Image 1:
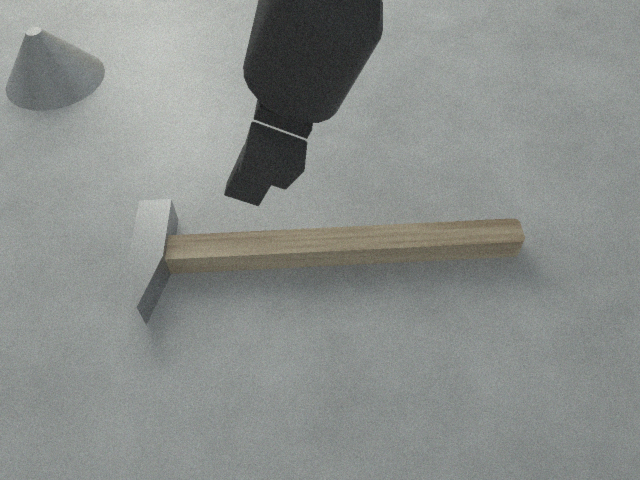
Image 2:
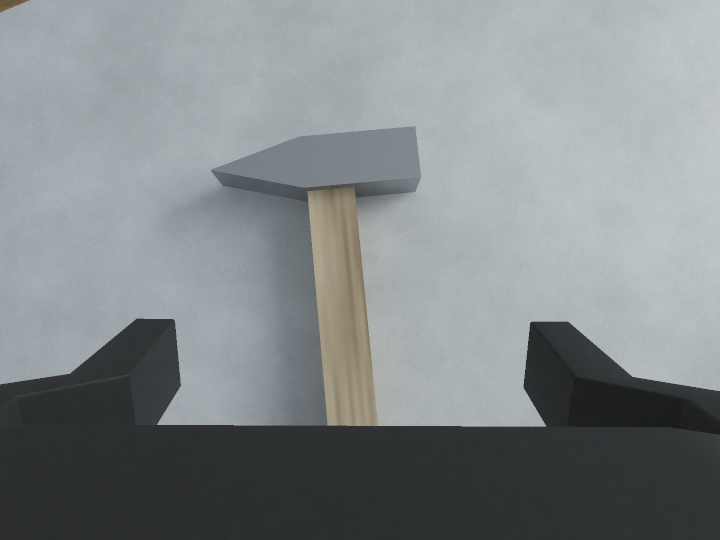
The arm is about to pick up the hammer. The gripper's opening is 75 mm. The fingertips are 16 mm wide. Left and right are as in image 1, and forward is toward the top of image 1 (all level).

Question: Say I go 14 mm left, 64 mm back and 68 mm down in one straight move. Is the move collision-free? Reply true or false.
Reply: true
